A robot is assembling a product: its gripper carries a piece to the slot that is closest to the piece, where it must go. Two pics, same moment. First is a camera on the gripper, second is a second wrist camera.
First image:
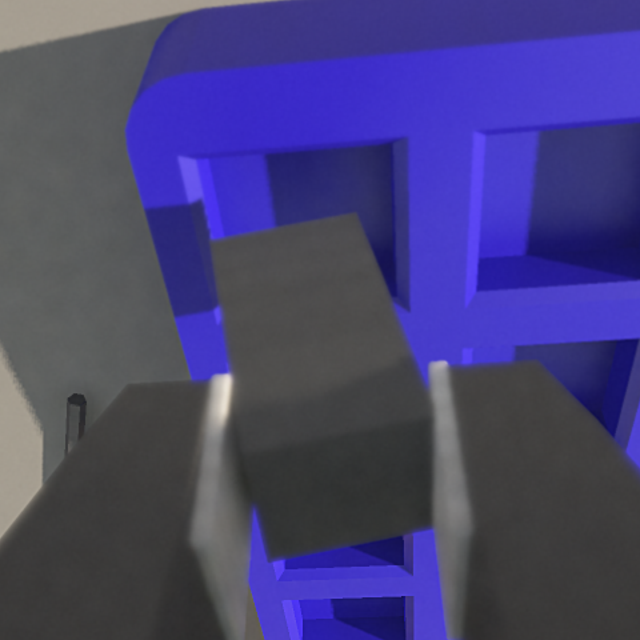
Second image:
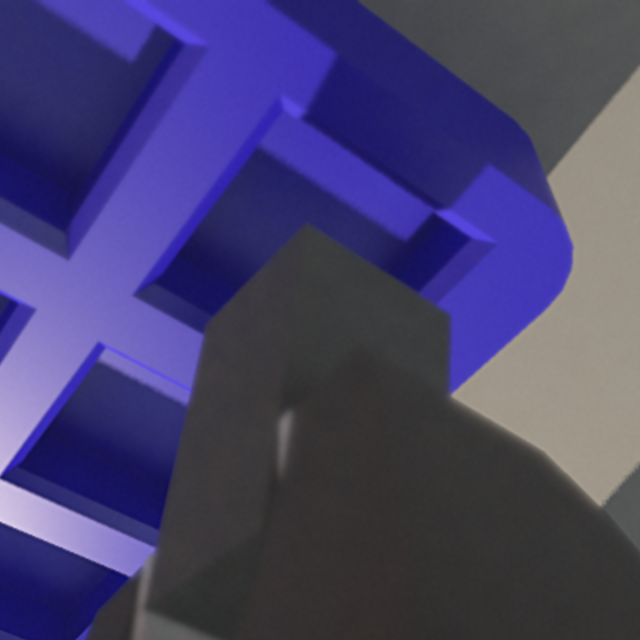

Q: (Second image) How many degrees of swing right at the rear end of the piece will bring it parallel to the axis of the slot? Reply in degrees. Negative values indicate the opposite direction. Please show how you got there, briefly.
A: Tip at (324, 319)
10 mm back along its center line: (314, 404)
If it were straight, that would be at (328, 392)
The difference has a component of 14.5 px left
At about 12.01 px/mm, that's 14.5 / 12.01 = 1.2 mm
Its rear end leans asin(1.2 / 10) = 7° that way, so its tip points right
Answer: 7
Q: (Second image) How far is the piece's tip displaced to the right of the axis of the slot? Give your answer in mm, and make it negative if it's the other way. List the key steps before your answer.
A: Tip at (324, 319), slot at (310, 270)
Gap along the axis ≈ 8.9 mm
Pushed straight in, it lands at (321, 264)
Its miss has a component of 11.9 px right
Scale that way ≈ 10.29 px/mm
Offset = 11.9 / 10.29 = 1.2 mm
Answer: 1.2
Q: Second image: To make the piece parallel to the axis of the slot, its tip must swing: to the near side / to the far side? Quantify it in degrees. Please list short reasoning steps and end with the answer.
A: Tip at (324, 319)
10 mm back along its center line: (314, 404)
If it were straight, that would be at (328, 392)
The difference has a component of 12.9 px to the far side
At about 8.99 px/mm, that's 12.9 / 8.99 = 1.4 mm
Its rear end leans asin(1.4 / 10) = 8° that way, so its tip points to the near side
Answer: far side, 8°
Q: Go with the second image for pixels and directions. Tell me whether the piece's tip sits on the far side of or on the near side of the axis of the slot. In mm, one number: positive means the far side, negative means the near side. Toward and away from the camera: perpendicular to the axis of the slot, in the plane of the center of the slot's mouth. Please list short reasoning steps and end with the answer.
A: The second image: tip at (324, 319), slot at (310, 270)
The first image: tip at (291, 283), slot at (303, 240)
Let g be the gap along the axis, d the offset away from the second image's camera, and s the offset to the right in the second image
s ≈ 1.2 mm
In the second image it looks 4.5 mm out along the axis: 0.56 g + 0.83 d - 0.01 s = 4.5
In the first image it looks 4.9 mm out along the axis: 0.59 g - 0.59 d - 0.56 s = 4.9
Solving: g = 8.9 mm, d = -0.6 mm
Answer: -0.6
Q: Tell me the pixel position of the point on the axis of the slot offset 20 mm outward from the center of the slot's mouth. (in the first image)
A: (300, 355)
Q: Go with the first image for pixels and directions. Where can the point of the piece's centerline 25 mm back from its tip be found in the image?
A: (335, 453)
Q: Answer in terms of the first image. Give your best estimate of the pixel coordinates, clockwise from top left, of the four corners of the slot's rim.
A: (194, 166), (394, 150), (398, 304), (227, 316)
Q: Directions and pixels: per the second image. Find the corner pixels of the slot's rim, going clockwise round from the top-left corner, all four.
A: (284, 117), (475, 246), (330, 391), (152, 292)
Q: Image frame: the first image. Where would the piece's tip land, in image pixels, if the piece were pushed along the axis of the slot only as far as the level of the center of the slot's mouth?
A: (293, 237)
